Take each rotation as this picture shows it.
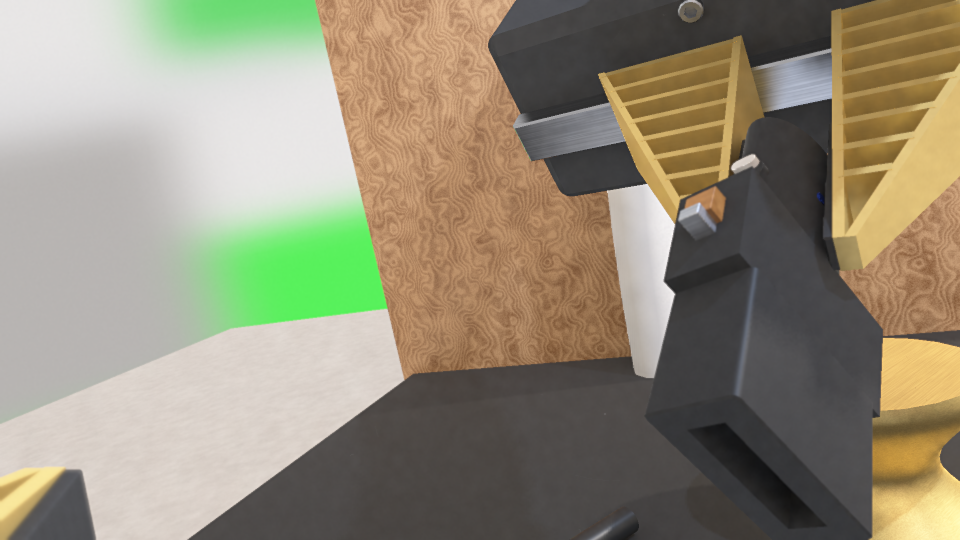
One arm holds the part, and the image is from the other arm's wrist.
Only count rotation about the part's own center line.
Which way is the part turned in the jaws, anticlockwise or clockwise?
anticlockwise
